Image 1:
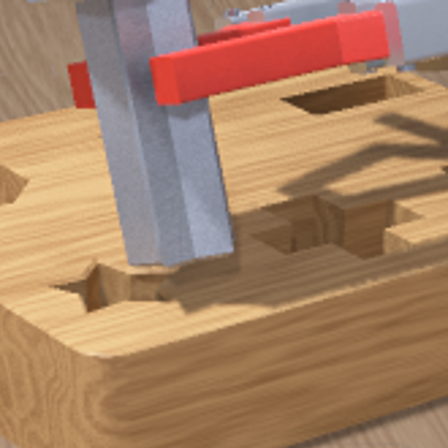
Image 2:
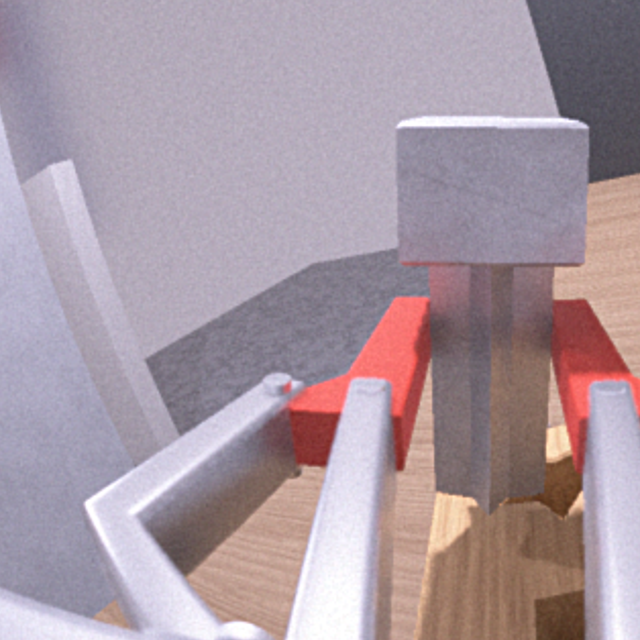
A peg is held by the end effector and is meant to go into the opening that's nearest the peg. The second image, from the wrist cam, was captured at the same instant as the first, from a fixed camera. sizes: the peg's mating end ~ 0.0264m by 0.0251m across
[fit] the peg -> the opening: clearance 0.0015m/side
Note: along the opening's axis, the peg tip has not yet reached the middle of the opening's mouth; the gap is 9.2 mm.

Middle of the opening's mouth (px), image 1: [115, 284]
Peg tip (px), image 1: [188, 259]
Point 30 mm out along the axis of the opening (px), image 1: [110, 162]
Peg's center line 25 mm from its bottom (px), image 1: [166, 151]
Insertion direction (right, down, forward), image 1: [-0.02, 0.86, 0.51]
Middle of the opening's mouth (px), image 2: [557, 477]
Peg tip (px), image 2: [489, 486]
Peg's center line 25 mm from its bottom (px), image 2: [490, 399]
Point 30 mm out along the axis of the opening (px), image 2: [529, 383]
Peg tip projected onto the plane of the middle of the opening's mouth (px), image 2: [499, 513]
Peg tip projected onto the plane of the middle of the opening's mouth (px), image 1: [188, 296]

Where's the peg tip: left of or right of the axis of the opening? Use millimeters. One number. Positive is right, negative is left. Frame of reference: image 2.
-17.3

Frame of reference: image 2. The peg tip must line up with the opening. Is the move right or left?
Right

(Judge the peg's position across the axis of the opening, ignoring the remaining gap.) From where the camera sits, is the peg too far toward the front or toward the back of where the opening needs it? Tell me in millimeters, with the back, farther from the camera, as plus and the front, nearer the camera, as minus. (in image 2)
-7.6 mm

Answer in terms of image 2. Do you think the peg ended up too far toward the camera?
Yes
